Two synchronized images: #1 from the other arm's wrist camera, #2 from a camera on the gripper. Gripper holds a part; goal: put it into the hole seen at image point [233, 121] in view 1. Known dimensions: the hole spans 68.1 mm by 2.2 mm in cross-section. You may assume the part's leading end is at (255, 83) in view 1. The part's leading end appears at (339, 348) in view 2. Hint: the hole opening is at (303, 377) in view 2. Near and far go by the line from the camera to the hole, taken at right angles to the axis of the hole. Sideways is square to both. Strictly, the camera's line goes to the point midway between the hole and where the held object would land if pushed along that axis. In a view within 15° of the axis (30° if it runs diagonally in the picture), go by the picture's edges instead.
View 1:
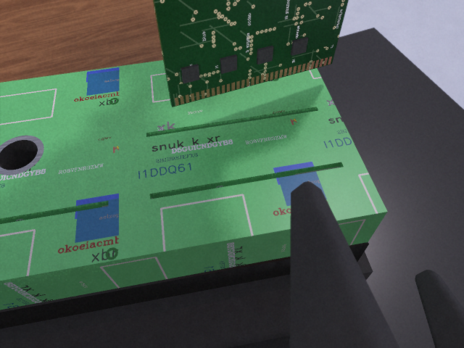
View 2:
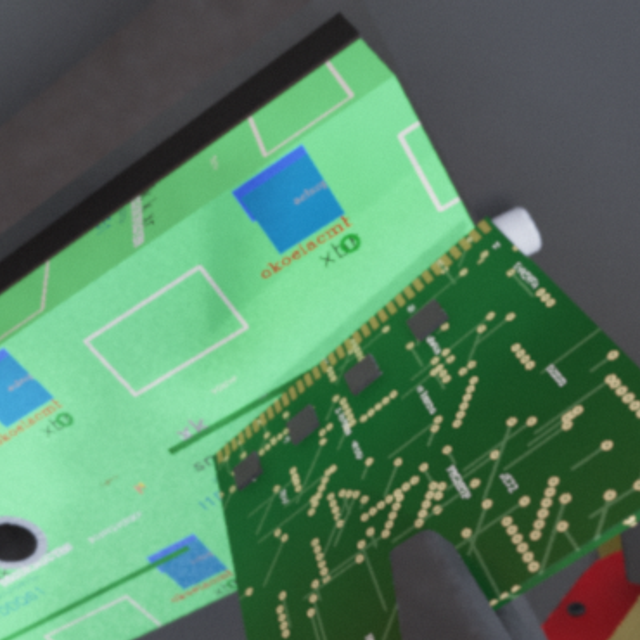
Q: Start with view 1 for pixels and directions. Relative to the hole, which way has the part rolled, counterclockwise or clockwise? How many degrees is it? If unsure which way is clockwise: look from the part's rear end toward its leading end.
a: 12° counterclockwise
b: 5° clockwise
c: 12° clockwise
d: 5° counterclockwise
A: a

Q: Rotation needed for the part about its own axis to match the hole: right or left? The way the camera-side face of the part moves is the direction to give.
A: left

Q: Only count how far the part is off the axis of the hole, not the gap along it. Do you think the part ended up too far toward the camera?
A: No

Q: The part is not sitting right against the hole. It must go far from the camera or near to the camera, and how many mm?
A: Near to the camera, by 10.7 mm.

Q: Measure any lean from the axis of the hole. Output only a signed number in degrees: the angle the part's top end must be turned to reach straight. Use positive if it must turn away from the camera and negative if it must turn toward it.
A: -2

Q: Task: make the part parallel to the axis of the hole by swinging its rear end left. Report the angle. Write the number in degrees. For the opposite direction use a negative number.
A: 2

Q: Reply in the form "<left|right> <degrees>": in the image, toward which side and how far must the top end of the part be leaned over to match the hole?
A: left 2
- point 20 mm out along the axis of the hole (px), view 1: (232, 81)
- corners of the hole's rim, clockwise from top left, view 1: (148, 132), (314, 107), (316, 110), (148, 136)
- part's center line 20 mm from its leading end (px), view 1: (258, 36)
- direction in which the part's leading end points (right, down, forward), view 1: [0.00, 0.61, 0.79]
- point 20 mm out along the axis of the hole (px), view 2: (323, 438)
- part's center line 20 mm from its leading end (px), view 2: (368, 410)
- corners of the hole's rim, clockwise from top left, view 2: (169, 448), (452, 287), (457, 295), (175, 453)
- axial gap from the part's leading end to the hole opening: 9.6 mm
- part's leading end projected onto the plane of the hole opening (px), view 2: (328, 321)
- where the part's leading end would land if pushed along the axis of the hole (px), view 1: (255, 102)

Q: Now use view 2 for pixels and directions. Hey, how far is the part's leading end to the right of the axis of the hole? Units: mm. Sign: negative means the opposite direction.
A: 8.3

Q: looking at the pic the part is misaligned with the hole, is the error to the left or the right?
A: to the right
